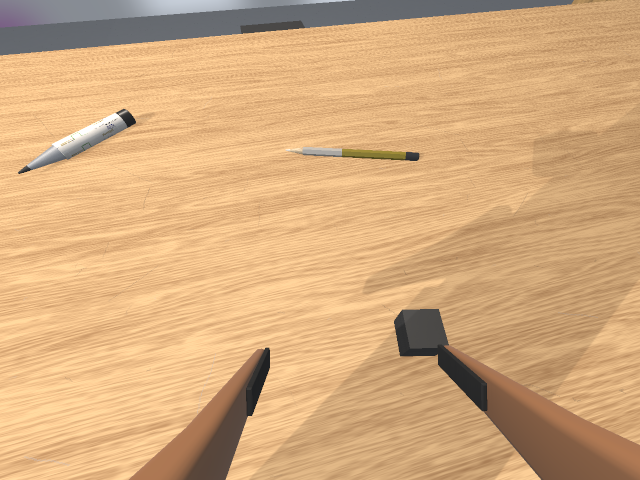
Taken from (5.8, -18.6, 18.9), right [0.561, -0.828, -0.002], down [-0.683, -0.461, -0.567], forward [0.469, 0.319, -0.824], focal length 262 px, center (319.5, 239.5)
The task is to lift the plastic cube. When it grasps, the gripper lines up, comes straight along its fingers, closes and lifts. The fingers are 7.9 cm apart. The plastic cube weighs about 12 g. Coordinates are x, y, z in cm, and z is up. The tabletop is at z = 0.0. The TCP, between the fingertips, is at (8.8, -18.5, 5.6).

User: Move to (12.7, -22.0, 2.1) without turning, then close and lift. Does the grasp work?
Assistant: Yes.
